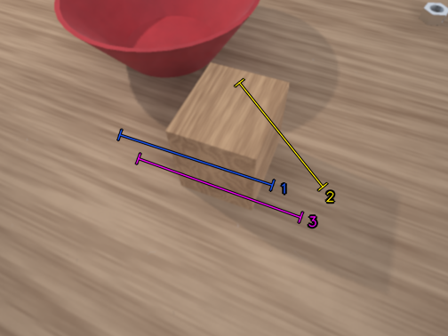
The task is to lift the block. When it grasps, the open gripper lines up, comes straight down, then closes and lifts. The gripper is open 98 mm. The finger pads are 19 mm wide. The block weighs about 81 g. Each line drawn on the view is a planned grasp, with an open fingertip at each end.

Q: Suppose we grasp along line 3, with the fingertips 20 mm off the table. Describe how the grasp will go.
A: It's held firmly, and lifts cleanly.
